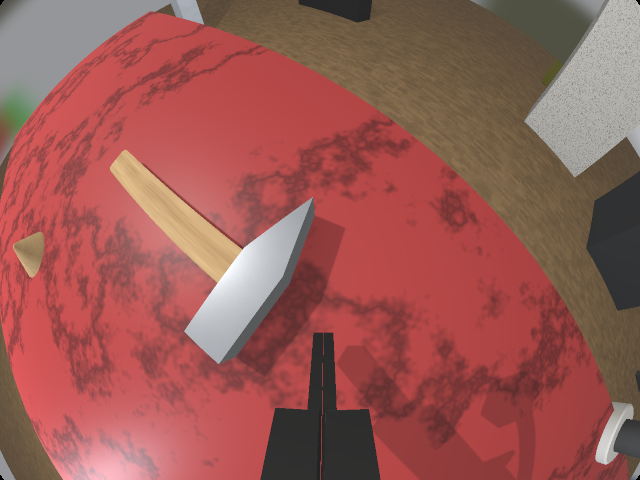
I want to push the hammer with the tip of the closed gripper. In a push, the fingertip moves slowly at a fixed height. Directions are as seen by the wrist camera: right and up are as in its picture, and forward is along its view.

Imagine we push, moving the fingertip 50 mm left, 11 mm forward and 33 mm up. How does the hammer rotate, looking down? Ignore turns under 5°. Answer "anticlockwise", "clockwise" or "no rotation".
no rotation

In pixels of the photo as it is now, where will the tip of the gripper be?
(235, 280)

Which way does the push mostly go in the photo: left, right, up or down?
left

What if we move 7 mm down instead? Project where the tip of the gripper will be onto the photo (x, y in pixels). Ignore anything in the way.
(323, 355)

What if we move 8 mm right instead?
(337, 344)

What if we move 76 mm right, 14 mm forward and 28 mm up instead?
(444, 285)
